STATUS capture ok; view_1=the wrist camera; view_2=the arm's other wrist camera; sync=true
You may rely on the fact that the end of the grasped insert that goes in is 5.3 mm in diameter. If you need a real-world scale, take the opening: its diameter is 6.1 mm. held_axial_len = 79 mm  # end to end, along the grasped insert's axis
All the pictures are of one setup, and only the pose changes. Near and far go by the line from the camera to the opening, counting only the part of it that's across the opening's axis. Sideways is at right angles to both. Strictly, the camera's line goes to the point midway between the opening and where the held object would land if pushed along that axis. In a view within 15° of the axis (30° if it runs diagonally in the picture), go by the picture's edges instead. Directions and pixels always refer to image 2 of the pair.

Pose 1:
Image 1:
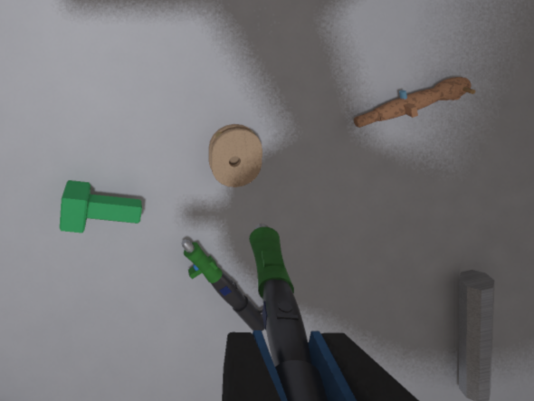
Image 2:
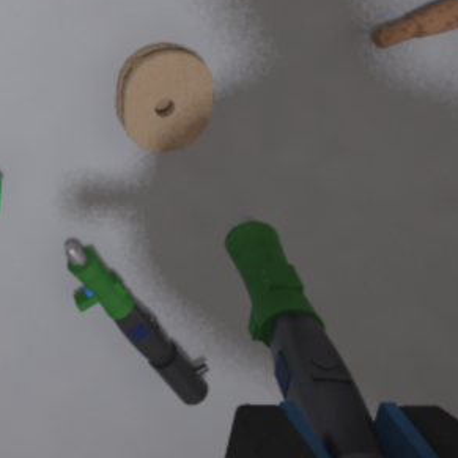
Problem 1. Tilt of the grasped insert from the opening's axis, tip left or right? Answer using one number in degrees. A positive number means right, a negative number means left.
+9
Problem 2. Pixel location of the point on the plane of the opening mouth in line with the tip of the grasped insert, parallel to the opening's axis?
[148, 100]

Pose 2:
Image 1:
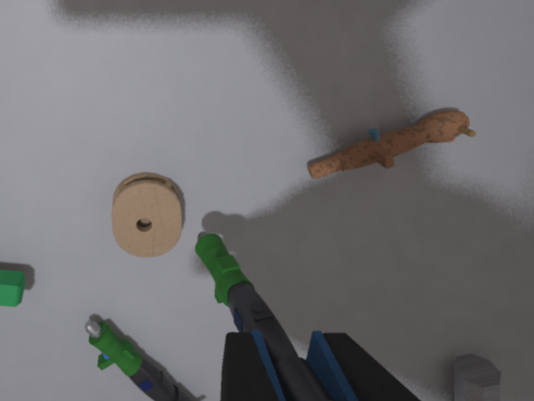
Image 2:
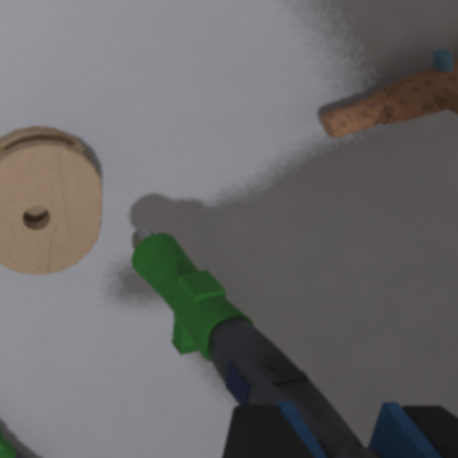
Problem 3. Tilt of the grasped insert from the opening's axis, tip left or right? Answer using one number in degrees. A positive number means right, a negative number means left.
-10
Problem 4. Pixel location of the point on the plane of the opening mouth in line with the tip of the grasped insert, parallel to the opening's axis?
[134, 227]

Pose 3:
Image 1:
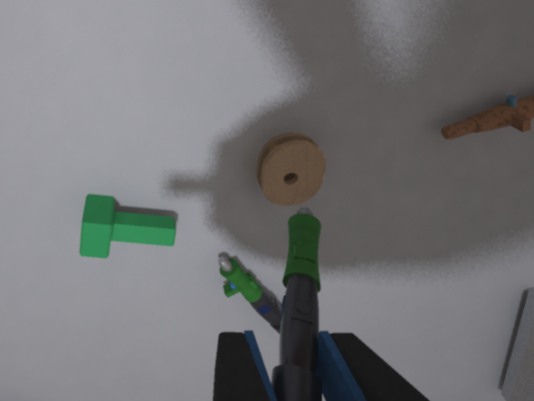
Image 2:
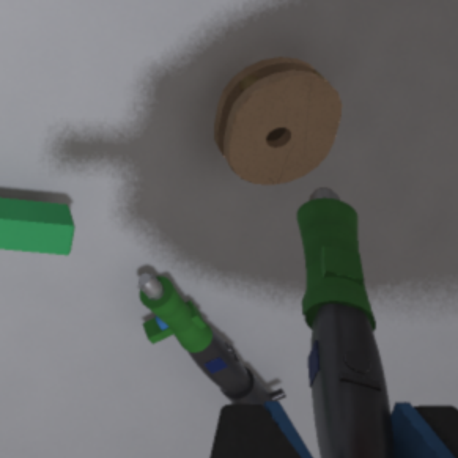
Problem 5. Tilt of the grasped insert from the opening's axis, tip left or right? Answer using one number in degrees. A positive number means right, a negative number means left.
+20
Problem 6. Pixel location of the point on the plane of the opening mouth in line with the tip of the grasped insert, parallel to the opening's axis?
[258, 110]

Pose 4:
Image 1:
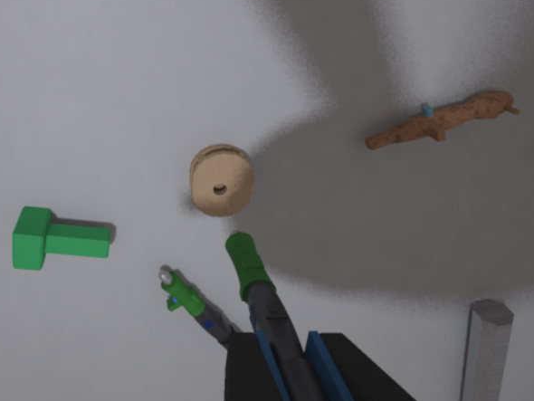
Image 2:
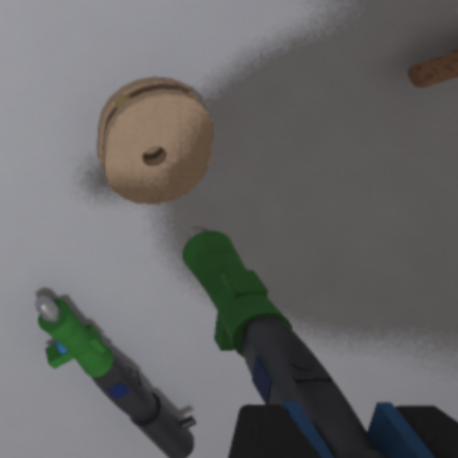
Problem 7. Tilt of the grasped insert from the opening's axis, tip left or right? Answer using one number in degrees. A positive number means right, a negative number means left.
-3
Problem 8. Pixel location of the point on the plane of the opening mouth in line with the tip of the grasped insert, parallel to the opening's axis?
[155, 161]

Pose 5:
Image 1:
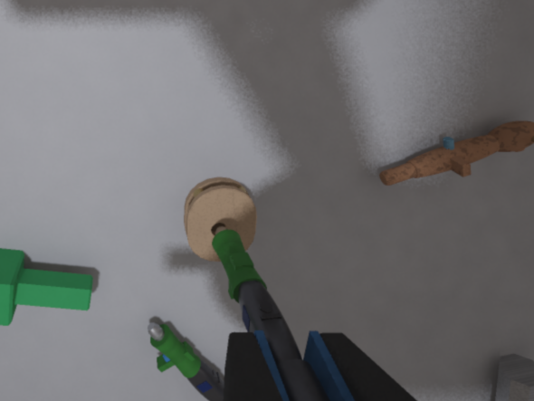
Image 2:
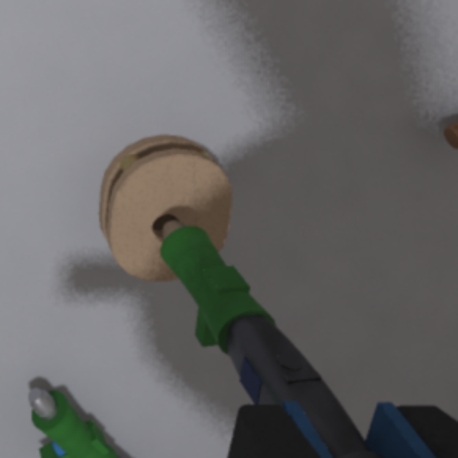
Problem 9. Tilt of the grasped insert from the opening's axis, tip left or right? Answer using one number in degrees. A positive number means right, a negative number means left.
-2
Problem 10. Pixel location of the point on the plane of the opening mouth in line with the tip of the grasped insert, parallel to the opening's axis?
[167, 220]

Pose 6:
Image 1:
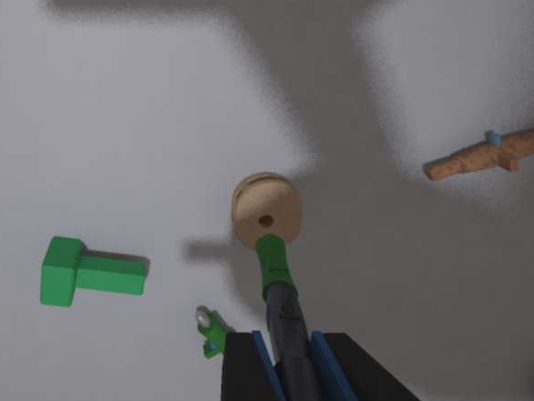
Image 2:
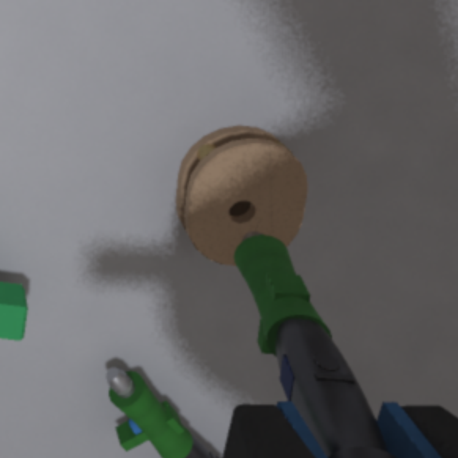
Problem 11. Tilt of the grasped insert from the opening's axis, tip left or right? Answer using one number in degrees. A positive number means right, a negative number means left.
+7
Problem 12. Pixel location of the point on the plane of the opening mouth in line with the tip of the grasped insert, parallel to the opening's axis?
[231, 208]
